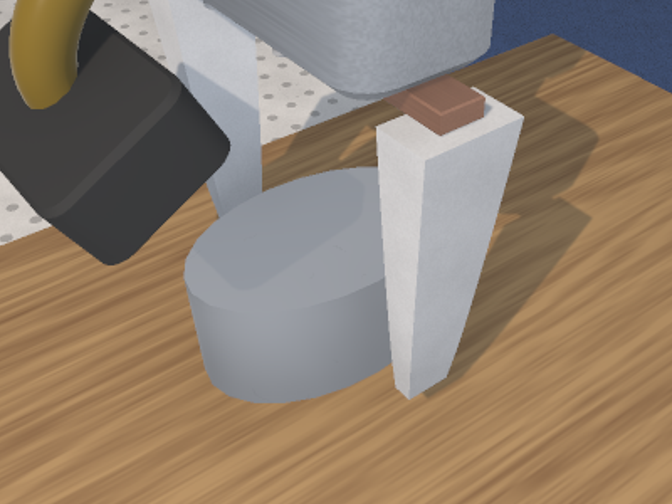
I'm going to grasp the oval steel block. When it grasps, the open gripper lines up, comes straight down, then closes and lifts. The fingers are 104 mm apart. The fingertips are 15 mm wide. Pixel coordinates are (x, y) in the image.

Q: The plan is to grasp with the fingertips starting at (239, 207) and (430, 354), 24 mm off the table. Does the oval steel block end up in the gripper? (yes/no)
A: yes
